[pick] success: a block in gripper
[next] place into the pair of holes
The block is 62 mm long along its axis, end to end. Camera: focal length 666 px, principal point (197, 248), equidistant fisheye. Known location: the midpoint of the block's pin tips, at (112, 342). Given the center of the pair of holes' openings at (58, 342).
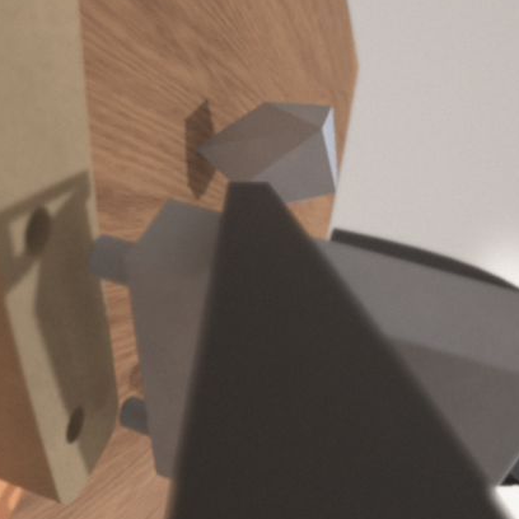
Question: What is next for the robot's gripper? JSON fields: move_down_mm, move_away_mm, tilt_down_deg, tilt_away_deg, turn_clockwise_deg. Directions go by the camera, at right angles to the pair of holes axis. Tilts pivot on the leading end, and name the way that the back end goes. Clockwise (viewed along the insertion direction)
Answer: {"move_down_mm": 2.2, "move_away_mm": -12.4, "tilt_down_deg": -4, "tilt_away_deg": 2, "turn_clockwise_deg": 6}

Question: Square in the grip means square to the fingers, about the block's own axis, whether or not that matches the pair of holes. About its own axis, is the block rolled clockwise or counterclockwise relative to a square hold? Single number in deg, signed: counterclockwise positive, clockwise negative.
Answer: +6
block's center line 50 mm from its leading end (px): (419, 441)
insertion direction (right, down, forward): [-0.94, -0.20, 0.27]
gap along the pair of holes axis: 3 mm
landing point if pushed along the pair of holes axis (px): (93, 337)
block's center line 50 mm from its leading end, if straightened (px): (424, 420)
